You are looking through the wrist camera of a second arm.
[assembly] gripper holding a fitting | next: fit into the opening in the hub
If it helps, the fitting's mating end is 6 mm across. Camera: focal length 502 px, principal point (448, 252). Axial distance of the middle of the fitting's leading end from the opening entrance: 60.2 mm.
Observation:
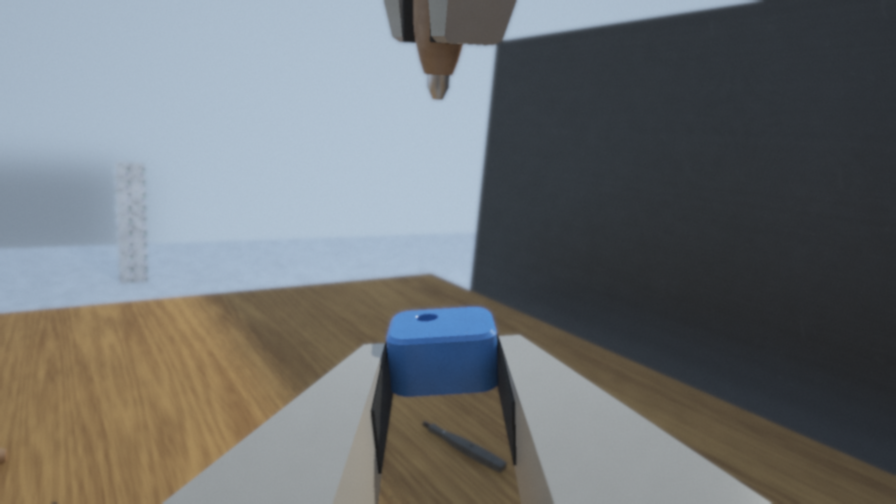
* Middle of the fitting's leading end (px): (437, 99)
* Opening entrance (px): (426, 317)
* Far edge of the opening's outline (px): (426, 313)
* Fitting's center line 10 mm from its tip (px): (438, 58)
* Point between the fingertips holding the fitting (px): (444, 43)
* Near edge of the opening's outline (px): (426, 321)
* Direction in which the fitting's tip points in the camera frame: [-0.04, 0.93, 0.36]
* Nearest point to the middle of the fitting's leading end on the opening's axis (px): (410, 101)
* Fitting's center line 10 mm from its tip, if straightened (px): (435, 58)
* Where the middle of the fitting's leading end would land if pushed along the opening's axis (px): (451, 316)

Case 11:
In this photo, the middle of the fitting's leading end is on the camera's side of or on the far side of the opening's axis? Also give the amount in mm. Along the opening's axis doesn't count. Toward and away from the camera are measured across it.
Camera's side, 0.8 mm

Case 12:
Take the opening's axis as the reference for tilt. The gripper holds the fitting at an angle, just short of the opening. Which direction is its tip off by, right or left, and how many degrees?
Left, 5.5 degrees

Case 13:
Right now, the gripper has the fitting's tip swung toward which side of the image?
Left

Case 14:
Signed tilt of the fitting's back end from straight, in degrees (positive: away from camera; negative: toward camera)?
-8.3°
